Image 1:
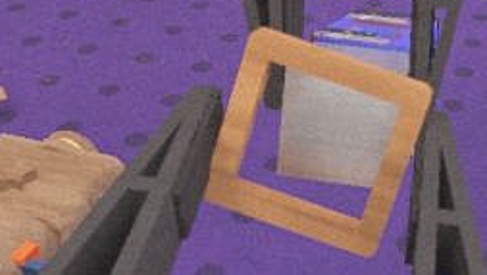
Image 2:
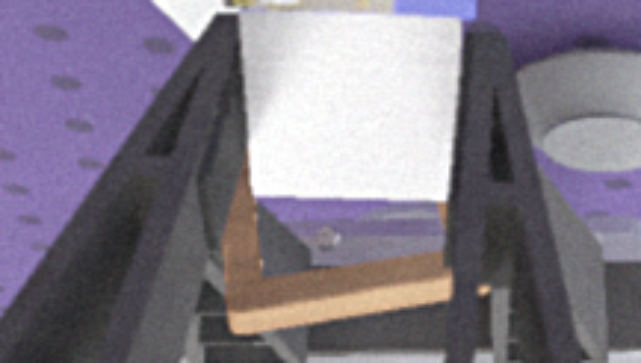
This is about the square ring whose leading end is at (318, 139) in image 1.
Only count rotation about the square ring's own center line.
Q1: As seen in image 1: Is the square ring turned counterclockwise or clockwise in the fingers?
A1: Clockwise
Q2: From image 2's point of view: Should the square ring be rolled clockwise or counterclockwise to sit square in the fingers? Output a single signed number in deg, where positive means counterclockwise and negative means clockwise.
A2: -13
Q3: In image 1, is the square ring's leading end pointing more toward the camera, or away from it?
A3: Away
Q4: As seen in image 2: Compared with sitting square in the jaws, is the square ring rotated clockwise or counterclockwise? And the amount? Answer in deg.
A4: Counterclockwise, 13°
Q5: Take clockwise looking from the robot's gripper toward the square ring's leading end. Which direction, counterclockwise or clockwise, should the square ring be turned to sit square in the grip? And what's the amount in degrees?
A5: Counterclockwise, 13°
